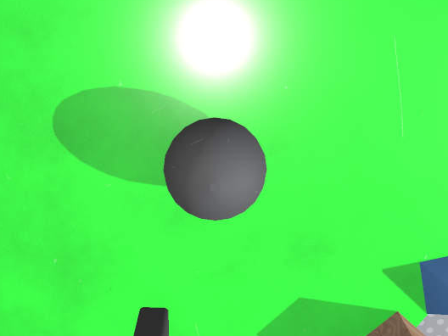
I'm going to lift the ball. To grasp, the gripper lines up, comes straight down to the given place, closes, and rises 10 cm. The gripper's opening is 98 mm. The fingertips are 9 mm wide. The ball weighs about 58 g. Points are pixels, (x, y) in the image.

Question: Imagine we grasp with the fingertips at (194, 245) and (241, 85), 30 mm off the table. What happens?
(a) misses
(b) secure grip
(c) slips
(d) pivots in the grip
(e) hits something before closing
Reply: b
